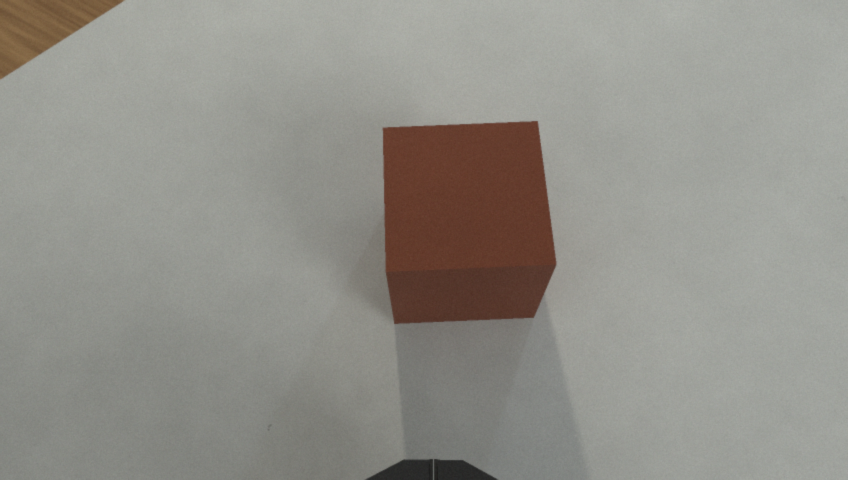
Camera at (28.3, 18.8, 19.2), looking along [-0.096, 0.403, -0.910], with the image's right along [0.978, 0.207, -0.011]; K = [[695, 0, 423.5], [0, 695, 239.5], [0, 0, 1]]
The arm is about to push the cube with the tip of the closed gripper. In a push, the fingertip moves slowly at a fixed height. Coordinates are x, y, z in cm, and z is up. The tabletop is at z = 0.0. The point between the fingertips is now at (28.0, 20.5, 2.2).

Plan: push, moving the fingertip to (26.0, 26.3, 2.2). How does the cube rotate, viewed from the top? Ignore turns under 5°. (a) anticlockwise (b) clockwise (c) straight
b

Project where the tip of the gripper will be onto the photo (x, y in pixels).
(406, 237)

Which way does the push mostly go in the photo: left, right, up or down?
up

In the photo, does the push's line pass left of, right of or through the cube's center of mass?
Left of it
